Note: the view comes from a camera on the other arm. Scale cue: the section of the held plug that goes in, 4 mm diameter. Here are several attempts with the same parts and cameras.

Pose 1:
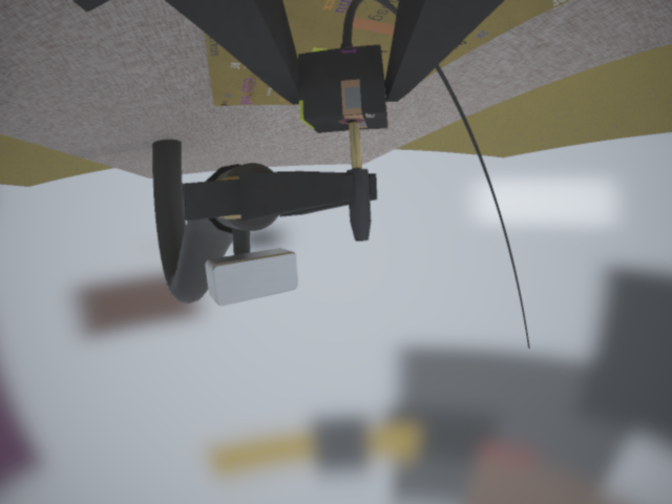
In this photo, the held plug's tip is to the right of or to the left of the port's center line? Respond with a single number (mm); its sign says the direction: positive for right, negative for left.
1
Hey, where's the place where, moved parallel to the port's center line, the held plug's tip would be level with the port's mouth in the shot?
(353, 120)

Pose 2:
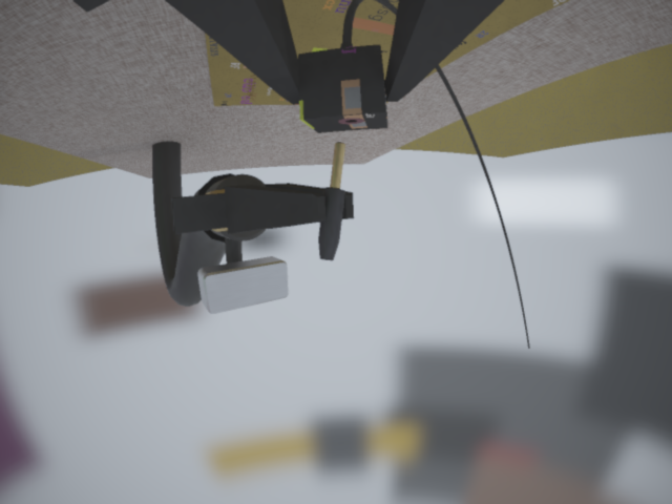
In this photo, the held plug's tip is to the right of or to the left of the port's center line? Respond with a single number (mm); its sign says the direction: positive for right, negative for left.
-5
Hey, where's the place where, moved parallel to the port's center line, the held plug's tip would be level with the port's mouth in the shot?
(339, 122)

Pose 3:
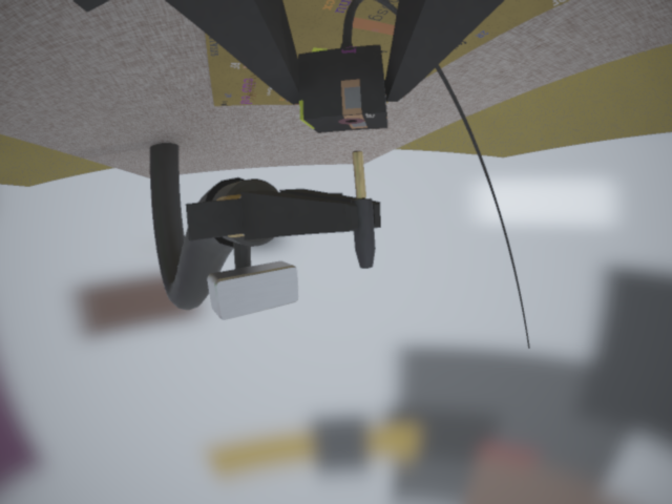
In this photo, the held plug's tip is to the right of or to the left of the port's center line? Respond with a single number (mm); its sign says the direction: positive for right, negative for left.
2
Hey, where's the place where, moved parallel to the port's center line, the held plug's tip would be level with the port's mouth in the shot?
(355, 120)

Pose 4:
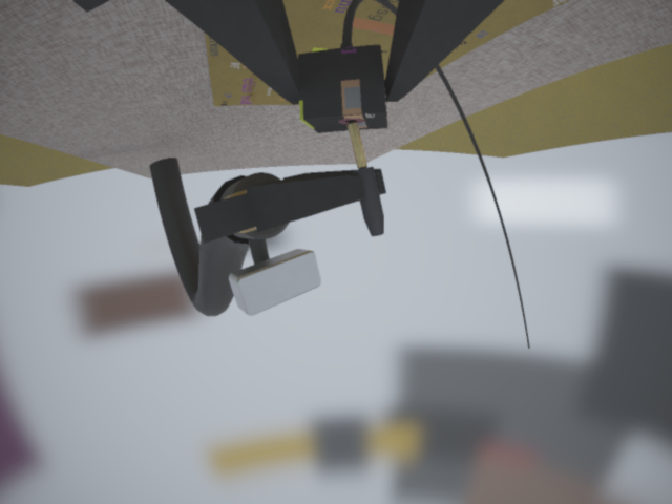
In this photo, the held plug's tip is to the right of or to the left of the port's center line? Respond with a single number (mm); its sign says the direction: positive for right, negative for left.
0
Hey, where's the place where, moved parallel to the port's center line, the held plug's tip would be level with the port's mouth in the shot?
(351, 121)
